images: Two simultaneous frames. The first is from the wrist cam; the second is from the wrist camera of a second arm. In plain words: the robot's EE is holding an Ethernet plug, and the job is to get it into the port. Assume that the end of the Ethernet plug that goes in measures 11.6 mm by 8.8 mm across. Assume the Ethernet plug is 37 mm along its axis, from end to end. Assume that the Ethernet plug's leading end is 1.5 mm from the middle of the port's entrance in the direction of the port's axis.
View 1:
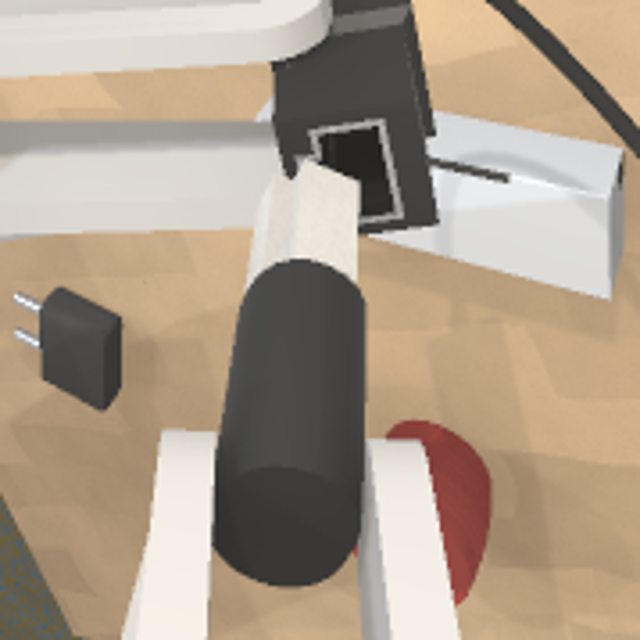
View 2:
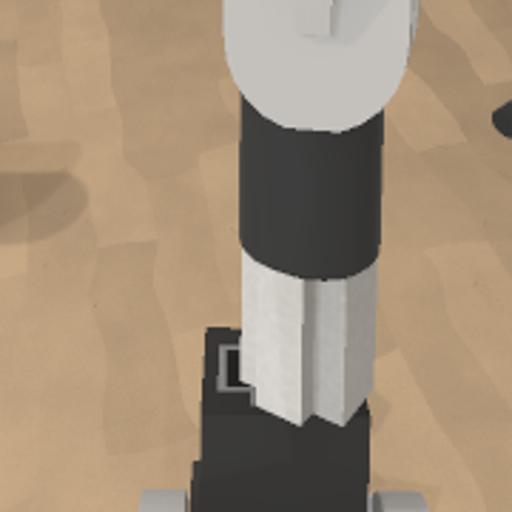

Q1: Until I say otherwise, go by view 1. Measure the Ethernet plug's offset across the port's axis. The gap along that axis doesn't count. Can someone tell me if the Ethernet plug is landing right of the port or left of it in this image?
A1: It's landing left of it.
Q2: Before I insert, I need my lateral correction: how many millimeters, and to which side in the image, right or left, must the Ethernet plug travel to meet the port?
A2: 5 mm, right
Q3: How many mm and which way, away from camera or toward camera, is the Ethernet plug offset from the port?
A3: 3 mm away from the camera.
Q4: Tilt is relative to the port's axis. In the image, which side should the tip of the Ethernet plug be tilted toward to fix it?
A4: Left
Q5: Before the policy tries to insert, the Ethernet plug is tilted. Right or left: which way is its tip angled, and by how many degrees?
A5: Right, 4 degrees
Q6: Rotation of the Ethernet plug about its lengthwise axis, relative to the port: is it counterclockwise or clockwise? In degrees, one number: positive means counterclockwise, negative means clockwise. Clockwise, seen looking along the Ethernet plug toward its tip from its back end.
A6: -35
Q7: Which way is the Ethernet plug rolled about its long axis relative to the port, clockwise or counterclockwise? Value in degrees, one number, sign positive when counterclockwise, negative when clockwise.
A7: -35
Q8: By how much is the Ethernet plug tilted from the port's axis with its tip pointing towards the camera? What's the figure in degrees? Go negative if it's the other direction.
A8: 0
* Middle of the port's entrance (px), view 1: [357, 174]
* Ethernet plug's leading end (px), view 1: [311, 207]
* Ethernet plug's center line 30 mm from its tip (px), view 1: [290, 446]
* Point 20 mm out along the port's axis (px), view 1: [366, 313]
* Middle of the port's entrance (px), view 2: [281, 368]
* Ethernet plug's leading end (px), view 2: [306, 386]
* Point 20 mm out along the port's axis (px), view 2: [284, 187]
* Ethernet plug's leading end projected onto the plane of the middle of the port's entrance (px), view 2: [306, 401]
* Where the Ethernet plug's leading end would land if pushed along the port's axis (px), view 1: [311, 197]
